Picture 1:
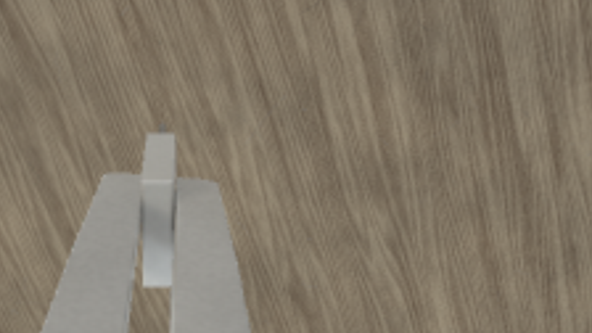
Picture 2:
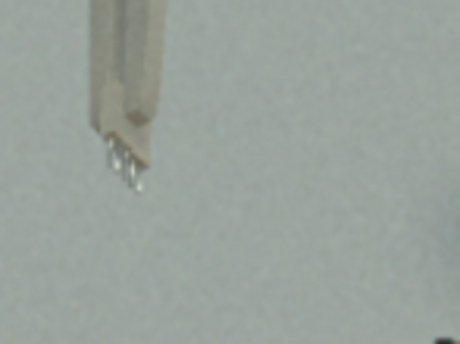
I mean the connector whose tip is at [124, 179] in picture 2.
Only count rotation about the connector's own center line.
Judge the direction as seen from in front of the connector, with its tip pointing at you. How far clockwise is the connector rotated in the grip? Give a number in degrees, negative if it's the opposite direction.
5

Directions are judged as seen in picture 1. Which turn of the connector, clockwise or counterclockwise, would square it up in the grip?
clockwise
